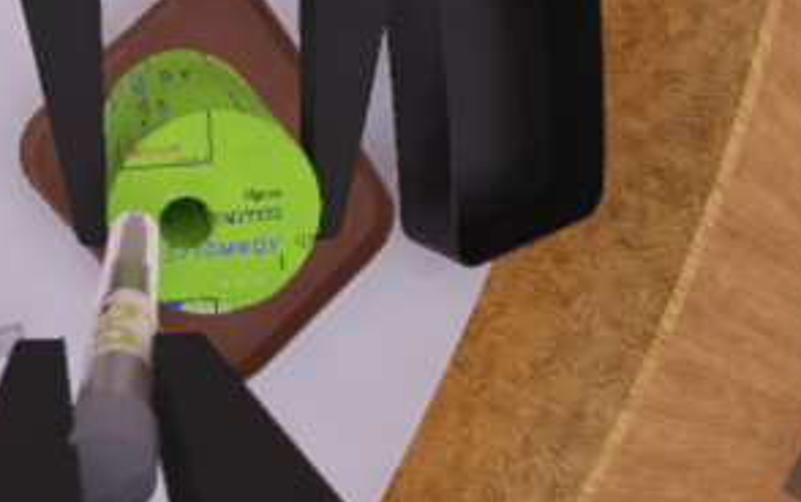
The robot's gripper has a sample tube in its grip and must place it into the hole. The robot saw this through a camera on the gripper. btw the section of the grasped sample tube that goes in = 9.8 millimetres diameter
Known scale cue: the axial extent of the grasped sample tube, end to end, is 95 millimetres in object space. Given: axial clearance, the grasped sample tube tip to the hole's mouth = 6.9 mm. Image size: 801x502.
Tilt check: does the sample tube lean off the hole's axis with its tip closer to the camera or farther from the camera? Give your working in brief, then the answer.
Tip at (134, 232)
50 mm back along its center line: (123, 325)
If it were straight, that would be at (149, 344)
The difference has a component of 23.3 px closer to the camera
At about 5.79 px/mm, that's 23.3 / 5.79 = 4.0 mm
Its rear end leans asin(4.0 / 50) = 5° that way, so its tip points farther from the camera
=> farther
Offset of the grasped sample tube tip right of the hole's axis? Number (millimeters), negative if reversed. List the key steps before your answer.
Tip at (134, 232), hole at (186, 224)
Gap along the axis ≈ 6.9 mm
Pushed straight in, it lands at (133, 220)
Its miss has a component of 51.0 px left
Scale that way ≈ 4.75 px/mm
Offset = 51.0 / 4.75 = 10.7 mm
=> -10.7
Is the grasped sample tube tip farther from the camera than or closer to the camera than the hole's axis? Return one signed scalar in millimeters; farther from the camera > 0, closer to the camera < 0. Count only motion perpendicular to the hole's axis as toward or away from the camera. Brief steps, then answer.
Tip at (134, 232), hole at (186, 224)
Gap along the axis ≈ 6.9 mm
Pushed straight in, it lands at (133, 220)
Its miss has a component of 15.2 px closer to the camera
Scale that way ≈ 4.46 px/mm
Offset = 15.2 / 4.46 = 3.4 mm
=> -3.4
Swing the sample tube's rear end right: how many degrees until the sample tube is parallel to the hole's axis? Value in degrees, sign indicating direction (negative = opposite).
4
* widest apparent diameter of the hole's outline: 56 px
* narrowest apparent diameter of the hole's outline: 52 px
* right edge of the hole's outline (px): (213, 218)
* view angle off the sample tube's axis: 17°
